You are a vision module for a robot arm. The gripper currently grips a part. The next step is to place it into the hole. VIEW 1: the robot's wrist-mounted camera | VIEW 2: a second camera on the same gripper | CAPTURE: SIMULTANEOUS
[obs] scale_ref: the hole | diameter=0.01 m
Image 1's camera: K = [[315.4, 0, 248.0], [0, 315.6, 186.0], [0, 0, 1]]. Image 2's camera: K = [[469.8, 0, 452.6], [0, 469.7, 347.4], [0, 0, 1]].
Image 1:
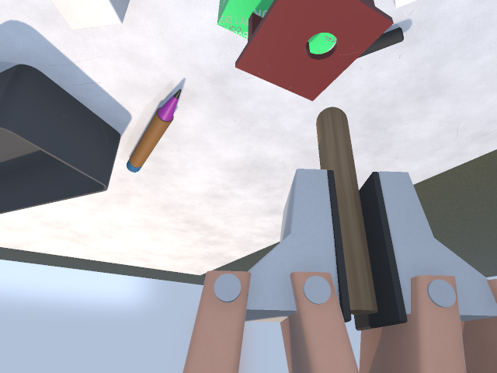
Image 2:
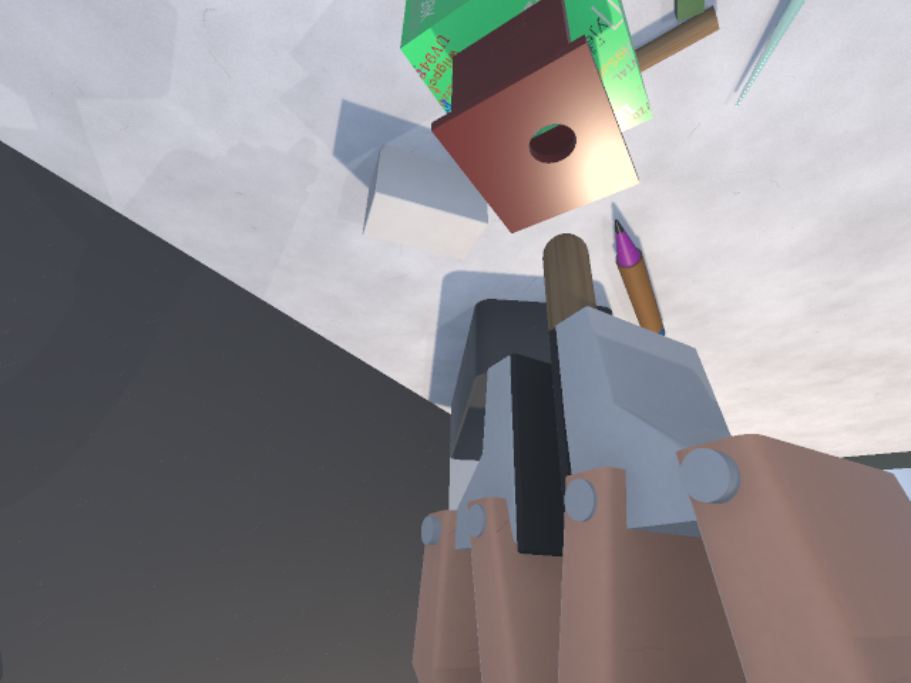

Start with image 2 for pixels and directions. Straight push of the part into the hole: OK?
Yes. It's lined up and straight, so push it straight in.
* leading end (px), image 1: [330, 111]
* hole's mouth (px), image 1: [321, 46]
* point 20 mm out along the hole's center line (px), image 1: [327, 94]
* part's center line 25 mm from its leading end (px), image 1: [340, 191]
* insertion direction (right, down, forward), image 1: [0.02, -0.89, 0.46]
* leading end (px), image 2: [563, 239]
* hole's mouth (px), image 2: [552, 144]
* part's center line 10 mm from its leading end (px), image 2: [568, 282]
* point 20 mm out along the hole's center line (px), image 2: [560, 214]
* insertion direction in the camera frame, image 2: [0.02, -0.89, 0.46]
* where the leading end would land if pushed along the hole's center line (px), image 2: [552, 143]
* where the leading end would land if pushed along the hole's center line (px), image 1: [322, 46]

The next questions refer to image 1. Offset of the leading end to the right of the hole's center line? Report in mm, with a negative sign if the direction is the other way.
0.2
